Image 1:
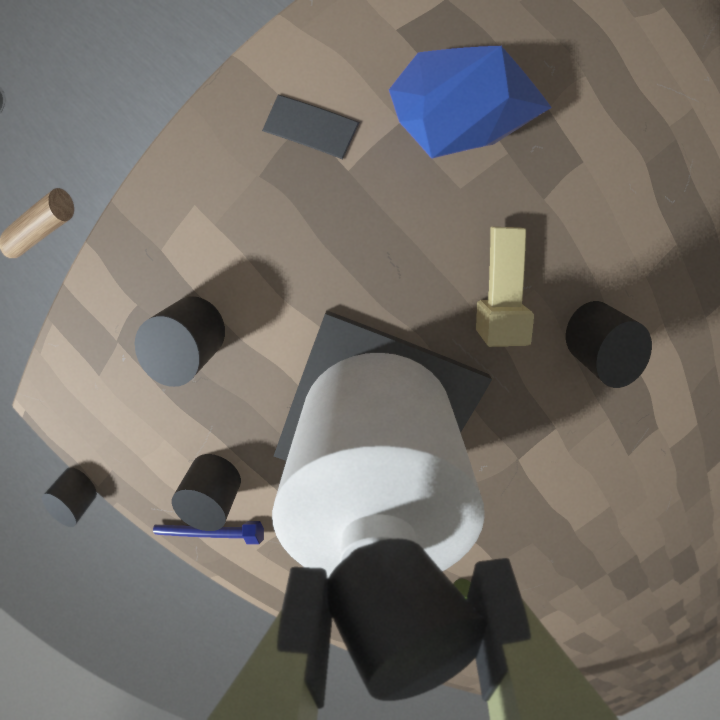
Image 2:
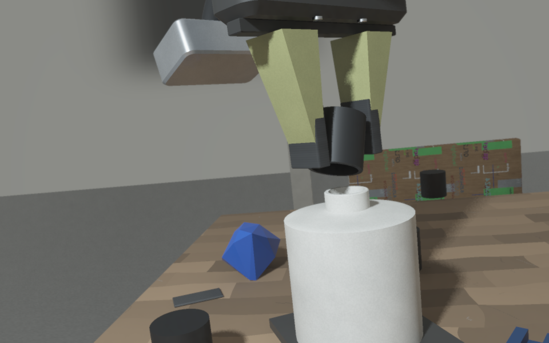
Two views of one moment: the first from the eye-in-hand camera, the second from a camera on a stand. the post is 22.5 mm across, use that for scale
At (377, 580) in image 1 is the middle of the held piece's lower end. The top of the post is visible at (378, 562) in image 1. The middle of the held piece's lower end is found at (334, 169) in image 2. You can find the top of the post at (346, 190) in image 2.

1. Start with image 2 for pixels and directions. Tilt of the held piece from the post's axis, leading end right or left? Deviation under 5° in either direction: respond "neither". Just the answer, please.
Left
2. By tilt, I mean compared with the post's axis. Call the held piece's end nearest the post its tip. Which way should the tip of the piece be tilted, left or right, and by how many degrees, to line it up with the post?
Right, 8.9 degrees
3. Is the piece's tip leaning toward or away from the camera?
It's leaning toward the camera.
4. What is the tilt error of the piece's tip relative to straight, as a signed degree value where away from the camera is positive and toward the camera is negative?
-23.3°
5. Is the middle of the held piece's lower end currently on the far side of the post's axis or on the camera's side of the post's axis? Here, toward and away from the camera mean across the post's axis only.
Far side
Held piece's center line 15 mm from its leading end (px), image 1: (403, 621)
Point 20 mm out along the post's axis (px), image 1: (379, 621)
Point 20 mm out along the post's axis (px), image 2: (342, 151)
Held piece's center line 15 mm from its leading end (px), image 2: (336, 141)
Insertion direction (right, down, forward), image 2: [0.10, 0.98, 0.15]
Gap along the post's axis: 10.6 mm
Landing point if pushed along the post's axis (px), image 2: (336, 189)
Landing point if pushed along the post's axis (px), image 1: (377, 549)
